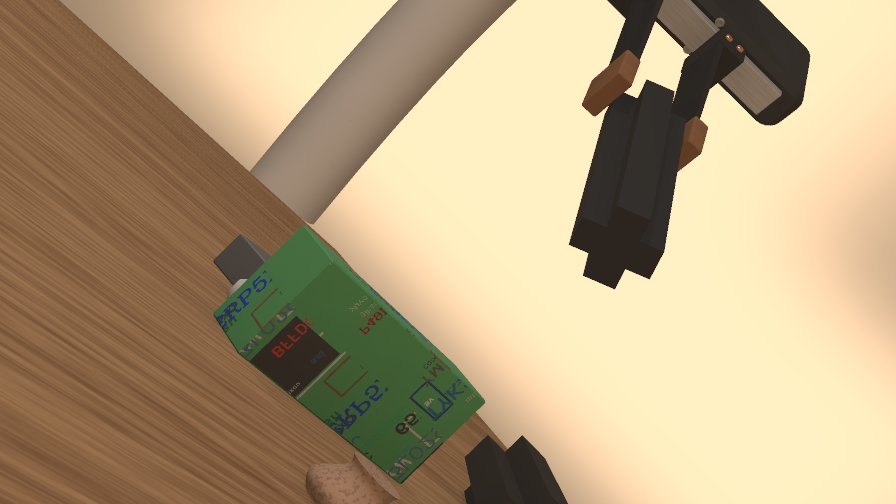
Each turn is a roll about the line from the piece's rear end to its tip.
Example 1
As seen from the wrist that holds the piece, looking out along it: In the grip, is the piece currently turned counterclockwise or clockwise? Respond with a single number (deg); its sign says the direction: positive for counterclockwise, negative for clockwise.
-22
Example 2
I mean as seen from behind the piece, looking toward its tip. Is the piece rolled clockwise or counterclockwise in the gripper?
Clockwise
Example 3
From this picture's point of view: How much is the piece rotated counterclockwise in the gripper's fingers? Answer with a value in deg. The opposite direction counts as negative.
+22
